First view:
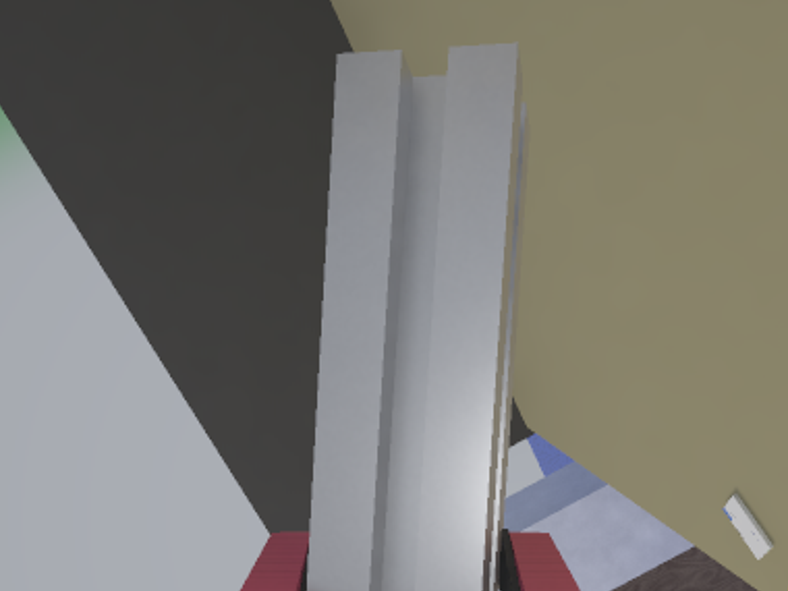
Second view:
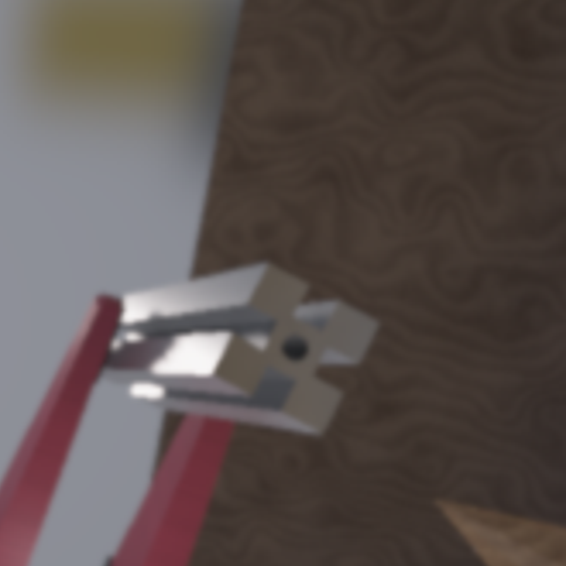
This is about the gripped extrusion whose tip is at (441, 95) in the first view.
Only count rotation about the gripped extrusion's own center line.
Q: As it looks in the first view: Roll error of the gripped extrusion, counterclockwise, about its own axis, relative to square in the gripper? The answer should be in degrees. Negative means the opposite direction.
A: 12.5

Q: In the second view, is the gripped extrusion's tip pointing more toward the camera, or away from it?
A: toward

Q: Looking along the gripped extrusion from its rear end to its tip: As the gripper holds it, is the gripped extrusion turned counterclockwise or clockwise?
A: counterclockwise

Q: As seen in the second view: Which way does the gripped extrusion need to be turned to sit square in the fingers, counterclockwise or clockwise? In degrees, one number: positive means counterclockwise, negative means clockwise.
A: 12.5

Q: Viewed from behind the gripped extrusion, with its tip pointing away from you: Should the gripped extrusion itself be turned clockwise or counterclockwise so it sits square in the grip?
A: clockwise
